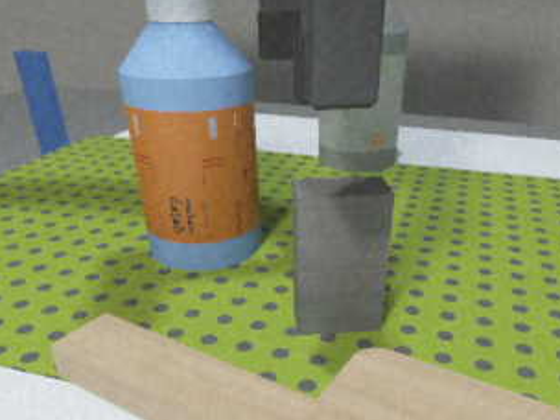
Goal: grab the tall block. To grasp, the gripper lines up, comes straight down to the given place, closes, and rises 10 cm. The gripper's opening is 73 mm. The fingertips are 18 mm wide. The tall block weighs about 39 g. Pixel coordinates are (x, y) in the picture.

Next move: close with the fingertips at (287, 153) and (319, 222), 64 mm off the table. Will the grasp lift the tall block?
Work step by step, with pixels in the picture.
Way in: clear.
Between the pads: nothing. They close 3 mm short of it.
Answer: No
